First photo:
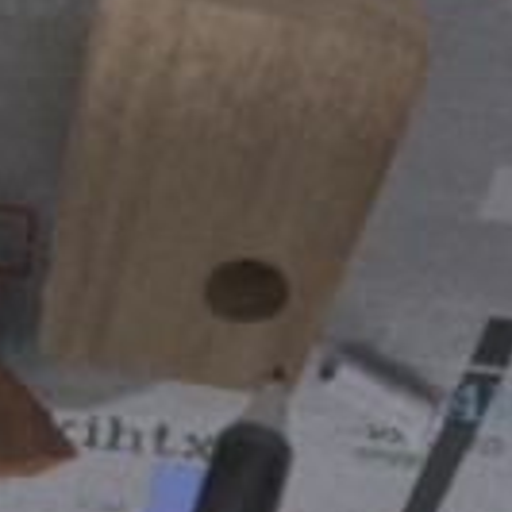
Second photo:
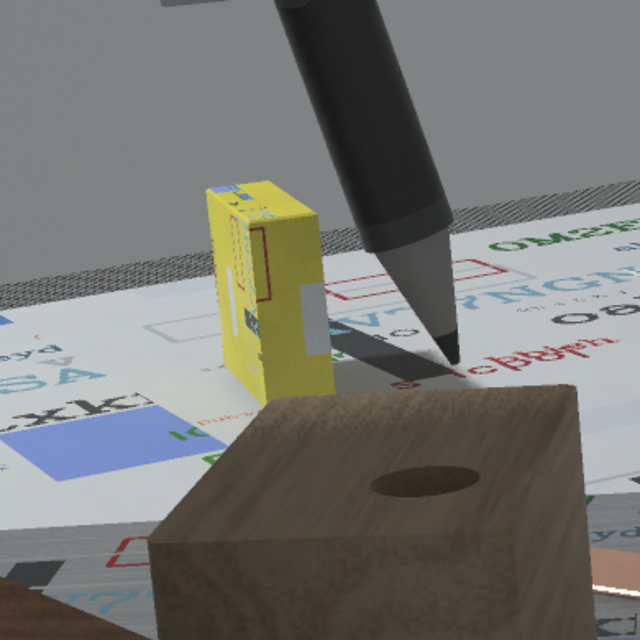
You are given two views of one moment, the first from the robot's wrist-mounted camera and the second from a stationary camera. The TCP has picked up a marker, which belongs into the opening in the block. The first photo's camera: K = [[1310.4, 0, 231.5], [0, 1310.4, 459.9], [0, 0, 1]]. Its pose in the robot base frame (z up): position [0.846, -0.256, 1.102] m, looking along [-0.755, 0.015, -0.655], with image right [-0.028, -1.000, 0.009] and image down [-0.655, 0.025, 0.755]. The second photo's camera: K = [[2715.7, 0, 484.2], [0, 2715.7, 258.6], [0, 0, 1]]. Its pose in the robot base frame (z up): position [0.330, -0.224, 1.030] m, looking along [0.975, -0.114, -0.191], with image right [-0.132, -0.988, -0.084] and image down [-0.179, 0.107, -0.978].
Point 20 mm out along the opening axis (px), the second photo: (412,340)
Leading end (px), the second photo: (455,363)
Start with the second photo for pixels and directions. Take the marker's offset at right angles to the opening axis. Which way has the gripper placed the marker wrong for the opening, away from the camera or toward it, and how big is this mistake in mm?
Toward the camera, 2.0 mm.
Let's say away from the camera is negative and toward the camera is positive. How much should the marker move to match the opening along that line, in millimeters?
-2.0 mm
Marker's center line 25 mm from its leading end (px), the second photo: (394,193)
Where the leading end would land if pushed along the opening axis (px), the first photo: (277,302)
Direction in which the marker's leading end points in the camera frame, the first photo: [0.24, -0.73, 0.64]
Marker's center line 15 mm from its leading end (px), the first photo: (260,432)
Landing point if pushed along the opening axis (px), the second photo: (466,481)
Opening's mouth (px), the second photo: (425,481)
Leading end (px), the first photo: (280,368)
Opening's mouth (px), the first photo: (246,292)
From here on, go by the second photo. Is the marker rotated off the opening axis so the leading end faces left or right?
Right
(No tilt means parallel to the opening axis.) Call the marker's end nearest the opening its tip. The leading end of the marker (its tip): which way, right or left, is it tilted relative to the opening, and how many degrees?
Right, 14°
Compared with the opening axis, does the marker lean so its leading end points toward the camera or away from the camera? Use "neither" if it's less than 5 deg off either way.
neither
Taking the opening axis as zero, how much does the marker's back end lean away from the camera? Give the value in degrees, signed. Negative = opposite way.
-1
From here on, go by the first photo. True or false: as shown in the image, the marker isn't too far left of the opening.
True
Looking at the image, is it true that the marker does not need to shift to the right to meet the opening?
Yes
